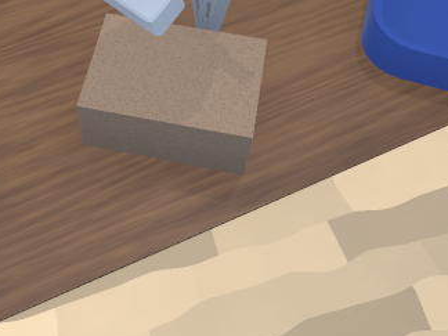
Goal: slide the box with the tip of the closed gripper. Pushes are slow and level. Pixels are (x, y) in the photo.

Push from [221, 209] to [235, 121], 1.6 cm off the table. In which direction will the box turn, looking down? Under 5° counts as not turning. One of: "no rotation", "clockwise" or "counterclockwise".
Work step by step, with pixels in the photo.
In the photo, it goes mostly up.
The center of mass is at [173, 92]. Projected to the push's height, it's at [173, 100].
The push's line passes right of the center of mass.
Pushing up, right of the center of mass, turns it counterclockwise.
Answer: counterclockwise
